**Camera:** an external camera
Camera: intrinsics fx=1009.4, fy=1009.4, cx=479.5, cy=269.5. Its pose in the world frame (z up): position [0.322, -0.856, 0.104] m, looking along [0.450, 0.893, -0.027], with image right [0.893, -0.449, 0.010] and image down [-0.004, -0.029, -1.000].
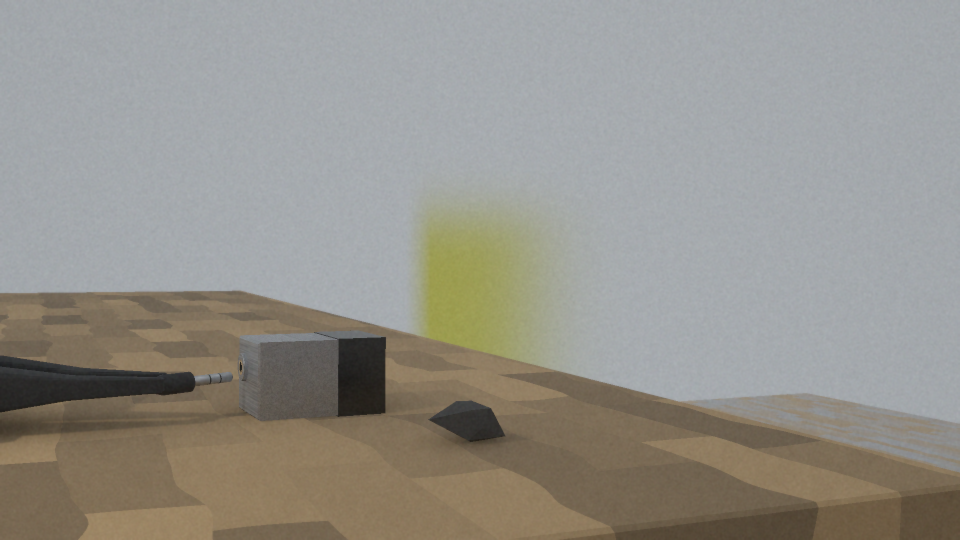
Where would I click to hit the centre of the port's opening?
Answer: (240, 367)

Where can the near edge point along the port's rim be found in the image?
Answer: (241, 367)

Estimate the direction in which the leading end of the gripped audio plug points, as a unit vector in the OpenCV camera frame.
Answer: [0.65, -0.02, 0.76]

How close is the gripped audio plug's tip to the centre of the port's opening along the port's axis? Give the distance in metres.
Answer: 0.007 m

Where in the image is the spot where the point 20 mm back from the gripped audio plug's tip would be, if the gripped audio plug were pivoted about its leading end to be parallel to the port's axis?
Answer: (198, 378)

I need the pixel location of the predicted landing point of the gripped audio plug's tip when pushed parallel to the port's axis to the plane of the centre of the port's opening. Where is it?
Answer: (241, 376)

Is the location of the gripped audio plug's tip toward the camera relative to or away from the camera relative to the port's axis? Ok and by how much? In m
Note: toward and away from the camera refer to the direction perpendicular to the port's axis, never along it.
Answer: Unclear from this view: somewhere between 0.009 m toward and 0.003 m away. I'd look again from closer, or from another side.

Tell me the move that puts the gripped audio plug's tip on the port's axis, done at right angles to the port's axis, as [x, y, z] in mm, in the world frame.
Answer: [0.0, 1.2, 5.6]

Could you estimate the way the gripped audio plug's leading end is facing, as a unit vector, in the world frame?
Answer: [0.92, 0.38, 0.01]

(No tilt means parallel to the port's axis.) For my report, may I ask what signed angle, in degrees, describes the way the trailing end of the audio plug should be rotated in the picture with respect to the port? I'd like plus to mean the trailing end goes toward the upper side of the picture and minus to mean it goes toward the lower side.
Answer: +3.4°

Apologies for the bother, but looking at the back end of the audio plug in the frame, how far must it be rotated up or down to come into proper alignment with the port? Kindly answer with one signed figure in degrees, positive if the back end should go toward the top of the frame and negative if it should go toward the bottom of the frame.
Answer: +3.4°

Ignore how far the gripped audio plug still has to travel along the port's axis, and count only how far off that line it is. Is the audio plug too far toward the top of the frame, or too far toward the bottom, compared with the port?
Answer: Too far toward the bottom

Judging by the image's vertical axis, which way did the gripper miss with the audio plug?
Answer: Down

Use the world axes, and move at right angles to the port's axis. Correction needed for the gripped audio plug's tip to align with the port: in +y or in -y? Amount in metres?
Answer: Hard to tell from this view: somewhere between 0.001 m -y and 0.010 m +y. A closer look or another angle would help.

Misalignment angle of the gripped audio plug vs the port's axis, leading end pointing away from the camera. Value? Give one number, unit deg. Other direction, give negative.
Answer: +22.3
